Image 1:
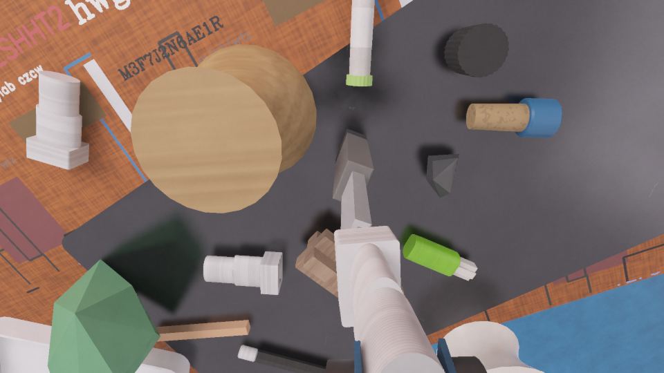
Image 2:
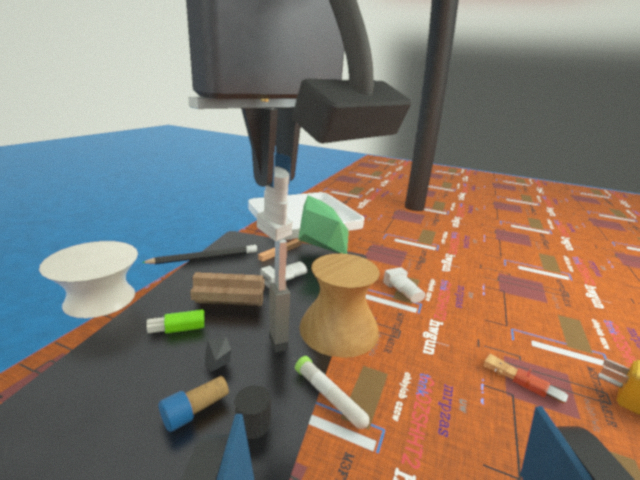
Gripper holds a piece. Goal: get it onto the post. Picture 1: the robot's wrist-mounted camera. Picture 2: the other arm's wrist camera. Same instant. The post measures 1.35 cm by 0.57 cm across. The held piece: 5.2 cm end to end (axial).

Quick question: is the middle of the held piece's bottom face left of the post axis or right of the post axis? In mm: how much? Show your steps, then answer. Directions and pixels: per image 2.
Leading end at (274, 230), post at (280, 237)
Gap along the axis ≈ 4.6 mm
Pushed straight on, it lands at (274, 235)
Its miss has a component of 6.8 px left
Scale that way ≈ 1.24 px/mm
Offset = 6.8 / 1.24 = 5.5 mm
=> left, 5.5 mm
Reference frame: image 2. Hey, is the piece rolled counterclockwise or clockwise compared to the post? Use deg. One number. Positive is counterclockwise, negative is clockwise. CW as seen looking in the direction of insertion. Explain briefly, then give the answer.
Across its leading end, its midline runs from (265, 233) to (282, 226)
Matched to the post, that would run from (263, 231) to (284, 229)
So it's rolled about 24° counterclockwise
=> 24
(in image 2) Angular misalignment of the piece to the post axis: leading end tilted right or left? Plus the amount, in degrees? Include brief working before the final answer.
Leading end at (274, 230)
50 mm back along its center line: (277, 174)
If it were straight, that would be at (275, 169)
The difference has a component of 2.4 px right
At about 1.36 px/mm, that's 2.4 / 1.36 = 1.8 mm
Its tail end leans asin(1.8 / 50) = 2° that way, so its leading end points left
=> left, 2°
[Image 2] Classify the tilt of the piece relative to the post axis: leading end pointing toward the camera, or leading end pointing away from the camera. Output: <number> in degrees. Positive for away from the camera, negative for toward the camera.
12
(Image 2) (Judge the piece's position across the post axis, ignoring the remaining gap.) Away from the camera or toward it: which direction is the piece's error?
Away from the camera.
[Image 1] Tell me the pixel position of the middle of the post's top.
(355, 241)
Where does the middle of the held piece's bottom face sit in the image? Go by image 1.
(363, 265)
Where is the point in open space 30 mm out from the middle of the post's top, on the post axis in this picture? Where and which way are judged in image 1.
(359, 309)
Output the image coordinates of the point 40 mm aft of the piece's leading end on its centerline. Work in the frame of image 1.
(393, 354)
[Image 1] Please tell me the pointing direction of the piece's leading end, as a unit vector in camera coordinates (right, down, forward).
[-0.07, -0.20, 0.98]
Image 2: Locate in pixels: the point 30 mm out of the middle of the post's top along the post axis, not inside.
(281, 202)
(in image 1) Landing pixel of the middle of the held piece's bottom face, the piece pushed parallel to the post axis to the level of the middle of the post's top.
(363, 256)
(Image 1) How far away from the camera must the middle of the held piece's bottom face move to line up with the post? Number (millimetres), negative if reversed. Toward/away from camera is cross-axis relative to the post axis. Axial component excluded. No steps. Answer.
-6.0
